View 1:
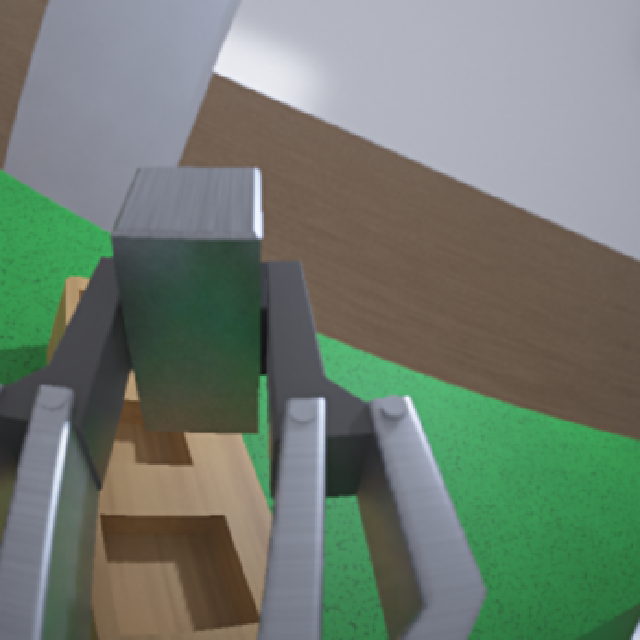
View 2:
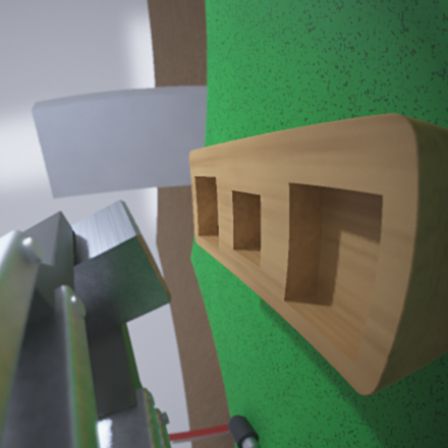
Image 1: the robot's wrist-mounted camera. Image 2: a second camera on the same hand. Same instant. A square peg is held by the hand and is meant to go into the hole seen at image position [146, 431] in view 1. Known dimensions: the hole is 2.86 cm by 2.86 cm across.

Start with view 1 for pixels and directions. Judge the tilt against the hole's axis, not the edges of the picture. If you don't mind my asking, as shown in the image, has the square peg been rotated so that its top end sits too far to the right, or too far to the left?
Its top end sits 20° too far to the left.

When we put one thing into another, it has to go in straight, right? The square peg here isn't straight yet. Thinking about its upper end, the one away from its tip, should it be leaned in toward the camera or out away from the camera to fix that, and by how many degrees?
Out away from the camera, 10 degrees.

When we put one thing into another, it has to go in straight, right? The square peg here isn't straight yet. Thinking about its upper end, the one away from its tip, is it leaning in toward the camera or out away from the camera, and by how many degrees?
In toward the camera, 10 degrees.

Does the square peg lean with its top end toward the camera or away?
toward

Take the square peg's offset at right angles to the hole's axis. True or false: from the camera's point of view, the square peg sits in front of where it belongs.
True

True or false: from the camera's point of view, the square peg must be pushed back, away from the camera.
True

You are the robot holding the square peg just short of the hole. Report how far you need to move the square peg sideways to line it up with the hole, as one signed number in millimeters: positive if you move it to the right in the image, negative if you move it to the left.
-11 mm

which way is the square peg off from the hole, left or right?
right

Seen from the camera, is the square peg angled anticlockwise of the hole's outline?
No
